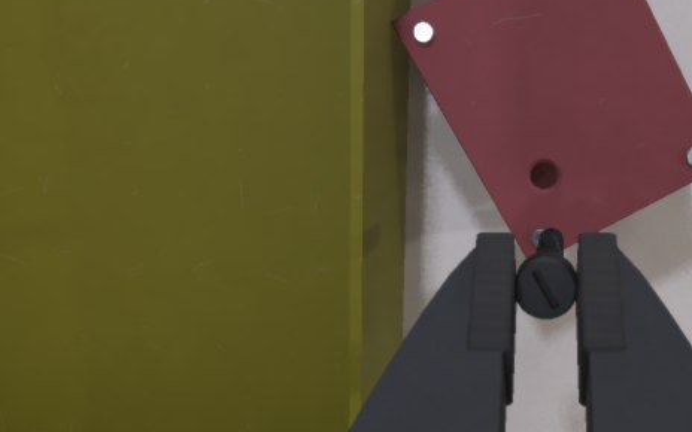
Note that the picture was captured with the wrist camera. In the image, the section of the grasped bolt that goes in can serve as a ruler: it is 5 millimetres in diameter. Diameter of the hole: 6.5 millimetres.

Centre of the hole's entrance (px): [543, 176]
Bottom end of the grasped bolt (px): [551, 239]
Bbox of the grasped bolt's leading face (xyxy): [539, 227, 563, 251]
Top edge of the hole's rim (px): [543, 162]
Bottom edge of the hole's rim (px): [543, 190]
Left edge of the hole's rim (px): [529, 176]
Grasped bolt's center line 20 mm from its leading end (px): [548, 262]
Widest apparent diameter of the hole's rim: 28 px
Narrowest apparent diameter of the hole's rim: 27 px
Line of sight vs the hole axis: 9.7°
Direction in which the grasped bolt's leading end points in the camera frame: [0.04, -0.19, 0.98]
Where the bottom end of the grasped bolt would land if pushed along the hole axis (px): [550, 209]
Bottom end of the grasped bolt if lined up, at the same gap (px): [543, 200]
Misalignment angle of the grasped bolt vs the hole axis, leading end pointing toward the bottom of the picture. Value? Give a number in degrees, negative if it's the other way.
3.5
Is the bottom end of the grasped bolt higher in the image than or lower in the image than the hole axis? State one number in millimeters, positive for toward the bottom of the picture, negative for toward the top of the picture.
7.8
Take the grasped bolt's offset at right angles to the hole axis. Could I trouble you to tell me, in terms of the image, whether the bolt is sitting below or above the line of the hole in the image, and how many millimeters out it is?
Below, 7.8 mm
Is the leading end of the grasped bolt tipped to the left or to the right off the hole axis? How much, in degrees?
1.7° right
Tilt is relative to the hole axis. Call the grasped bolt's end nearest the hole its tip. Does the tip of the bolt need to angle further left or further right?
Further left
